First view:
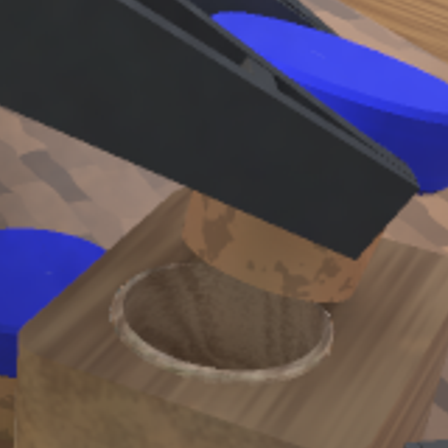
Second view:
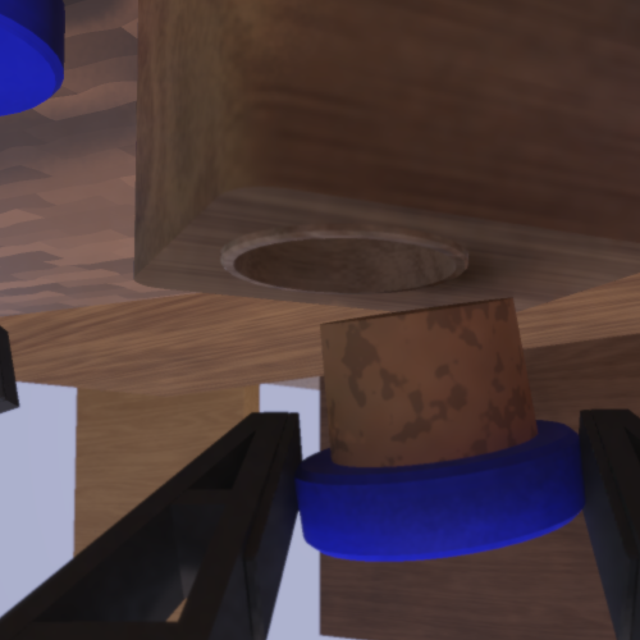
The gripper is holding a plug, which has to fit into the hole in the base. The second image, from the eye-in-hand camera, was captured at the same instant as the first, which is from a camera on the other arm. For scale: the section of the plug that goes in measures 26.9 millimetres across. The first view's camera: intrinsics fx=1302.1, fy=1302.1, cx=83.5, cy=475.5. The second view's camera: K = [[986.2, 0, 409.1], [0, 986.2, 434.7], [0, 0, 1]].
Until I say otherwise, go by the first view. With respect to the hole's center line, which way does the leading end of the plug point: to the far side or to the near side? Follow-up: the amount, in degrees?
near side, 9.8 deg

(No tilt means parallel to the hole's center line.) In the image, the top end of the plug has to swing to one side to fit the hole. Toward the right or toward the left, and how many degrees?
Toward the left, 10.9°

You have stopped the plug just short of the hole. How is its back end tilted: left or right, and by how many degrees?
Right, 10.9°

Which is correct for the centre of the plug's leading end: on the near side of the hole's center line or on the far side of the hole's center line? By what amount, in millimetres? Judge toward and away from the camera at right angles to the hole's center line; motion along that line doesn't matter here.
far side, 10 mm

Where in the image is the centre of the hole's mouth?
(222, 314)

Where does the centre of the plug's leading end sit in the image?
(267, 259)

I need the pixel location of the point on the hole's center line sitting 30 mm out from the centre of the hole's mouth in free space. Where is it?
(256, 101)

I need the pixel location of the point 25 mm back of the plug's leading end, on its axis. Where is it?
(335, 84)

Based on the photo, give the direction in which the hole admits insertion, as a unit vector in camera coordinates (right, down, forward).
[-0.07, 0.78, 0.62]

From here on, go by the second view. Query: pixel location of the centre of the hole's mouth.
(345, 268)

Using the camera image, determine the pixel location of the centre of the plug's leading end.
(416, 310)

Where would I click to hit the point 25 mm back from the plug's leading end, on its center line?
(441, 498)

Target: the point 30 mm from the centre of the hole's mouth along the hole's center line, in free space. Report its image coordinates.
(345, 513)

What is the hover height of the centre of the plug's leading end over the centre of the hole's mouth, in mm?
4 mm

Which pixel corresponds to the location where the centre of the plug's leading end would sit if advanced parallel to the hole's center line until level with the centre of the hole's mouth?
(416, 280)

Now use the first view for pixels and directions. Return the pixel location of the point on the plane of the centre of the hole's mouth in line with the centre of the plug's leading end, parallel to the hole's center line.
(263, 285)

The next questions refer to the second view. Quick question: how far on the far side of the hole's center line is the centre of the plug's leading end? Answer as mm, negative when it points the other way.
6

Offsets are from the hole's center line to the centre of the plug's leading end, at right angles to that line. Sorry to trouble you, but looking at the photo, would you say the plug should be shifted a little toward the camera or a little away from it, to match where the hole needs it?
toward
